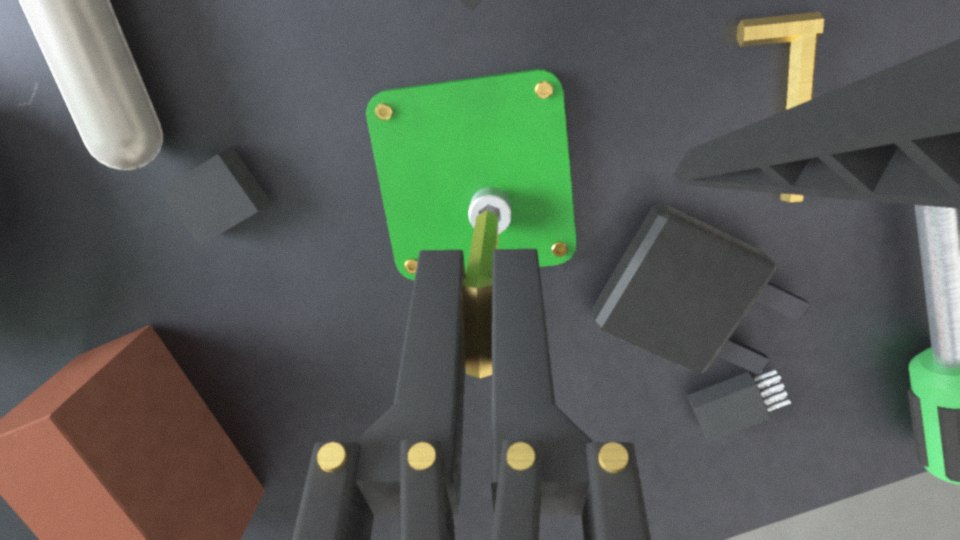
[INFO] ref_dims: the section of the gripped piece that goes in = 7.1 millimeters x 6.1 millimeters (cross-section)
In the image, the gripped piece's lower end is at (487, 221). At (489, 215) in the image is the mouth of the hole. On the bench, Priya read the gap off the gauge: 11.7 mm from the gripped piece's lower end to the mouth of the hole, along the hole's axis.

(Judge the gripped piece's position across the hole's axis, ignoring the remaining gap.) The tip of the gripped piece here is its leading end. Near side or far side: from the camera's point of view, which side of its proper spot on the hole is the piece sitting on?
Near side
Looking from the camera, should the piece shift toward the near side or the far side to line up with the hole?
Far side
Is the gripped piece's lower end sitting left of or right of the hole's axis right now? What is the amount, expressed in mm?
left, 0.5 mm
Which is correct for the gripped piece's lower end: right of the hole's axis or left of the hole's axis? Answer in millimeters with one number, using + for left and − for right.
+0.5
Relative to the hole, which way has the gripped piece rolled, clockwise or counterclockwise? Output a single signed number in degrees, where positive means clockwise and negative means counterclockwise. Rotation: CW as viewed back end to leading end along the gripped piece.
+6
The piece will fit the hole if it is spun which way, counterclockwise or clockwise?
counterclockwise
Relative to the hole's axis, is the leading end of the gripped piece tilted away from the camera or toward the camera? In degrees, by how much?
toward, 1 degree
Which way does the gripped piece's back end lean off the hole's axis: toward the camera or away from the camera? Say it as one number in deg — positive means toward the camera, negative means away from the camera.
-1
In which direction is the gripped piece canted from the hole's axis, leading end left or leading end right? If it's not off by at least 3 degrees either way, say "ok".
ok
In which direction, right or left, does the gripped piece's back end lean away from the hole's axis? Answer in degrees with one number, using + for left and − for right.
+1
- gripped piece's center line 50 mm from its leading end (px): (478, 297)
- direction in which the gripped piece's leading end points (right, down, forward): [0.05, -0.38, 0.92]
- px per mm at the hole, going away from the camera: 3.3
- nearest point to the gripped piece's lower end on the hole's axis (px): (488, 228)
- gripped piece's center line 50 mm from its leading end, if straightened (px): (480, 295)
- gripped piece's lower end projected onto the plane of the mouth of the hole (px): (488, 209)
